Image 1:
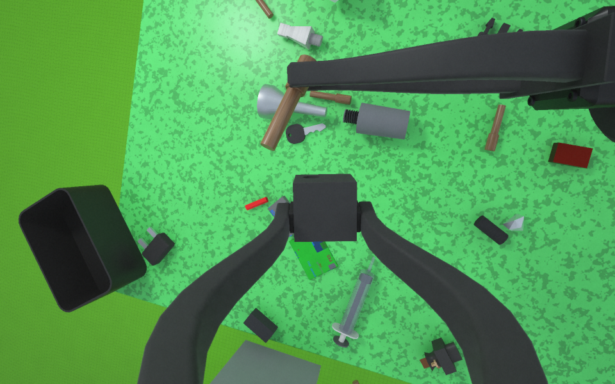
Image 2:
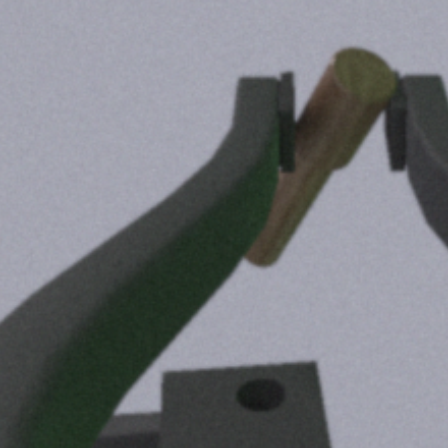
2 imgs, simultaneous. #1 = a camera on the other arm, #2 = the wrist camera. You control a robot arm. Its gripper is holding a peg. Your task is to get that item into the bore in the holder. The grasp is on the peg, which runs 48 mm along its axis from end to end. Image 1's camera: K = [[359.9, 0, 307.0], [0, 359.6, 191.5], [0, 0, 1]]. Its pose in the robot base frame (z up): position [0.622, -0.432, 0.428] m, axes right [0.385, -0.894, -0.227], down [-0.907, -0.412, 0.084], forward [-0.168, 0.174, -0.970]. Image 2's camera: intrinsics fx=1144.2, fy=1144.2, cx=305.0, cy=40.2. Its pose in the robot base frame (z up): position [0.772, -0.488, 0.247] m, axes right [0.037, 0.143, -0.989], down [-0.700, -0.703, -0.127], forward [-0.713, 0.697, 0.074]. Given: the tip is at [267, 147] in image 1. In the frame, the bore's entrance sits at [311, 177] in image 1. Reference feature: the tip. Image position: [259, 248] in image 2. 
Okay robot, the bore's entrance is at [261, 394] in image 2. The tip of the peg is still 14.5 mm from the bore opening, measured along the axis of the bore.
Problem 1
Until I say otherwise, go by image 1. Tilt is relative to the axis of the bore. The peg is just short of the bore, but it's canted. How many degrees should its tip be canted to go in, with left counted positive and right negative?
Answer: -27°
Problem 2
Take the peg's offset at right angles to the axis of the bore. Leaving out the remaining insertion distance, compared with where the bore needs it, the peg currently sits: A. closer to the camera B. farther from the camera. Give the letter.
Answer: B
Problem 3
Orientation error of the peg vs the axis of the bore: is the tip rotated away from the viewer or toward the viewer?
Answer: Toward
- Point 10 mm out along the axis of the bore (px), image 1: [310, 156]
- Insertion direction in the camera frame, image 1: [0.02, 0.98, 0.18]
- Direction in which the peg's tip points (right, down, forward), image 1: [-0.41, 0.90, -0.14]
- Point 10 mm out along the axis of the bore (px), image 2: [259, 343]
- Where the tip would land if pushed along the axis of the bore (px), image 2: [261, 318]
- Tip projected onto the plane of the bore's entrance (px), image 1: [268, 177]
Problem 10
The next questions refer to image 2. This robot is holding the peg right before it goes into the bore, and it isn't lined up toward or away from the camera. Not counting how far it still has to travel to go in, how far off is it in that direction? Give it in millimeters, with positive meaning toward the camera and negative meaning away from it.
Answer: -21 mm
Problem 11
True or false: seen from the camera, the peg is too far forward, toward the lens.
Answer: False
